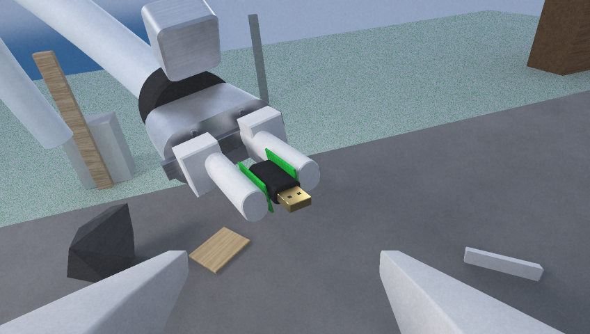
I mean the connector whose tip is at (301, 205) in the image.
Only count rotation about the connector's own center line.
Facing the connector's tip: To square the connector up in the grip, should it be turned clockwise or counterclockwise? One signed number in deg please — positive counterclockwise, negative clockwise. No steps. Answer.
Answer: 11
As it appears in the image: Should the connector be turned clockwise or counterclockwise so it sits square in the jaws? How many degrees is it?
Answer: 11° counterclockwise
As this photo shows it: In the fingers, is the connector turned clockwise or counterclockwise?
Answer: Clockwise
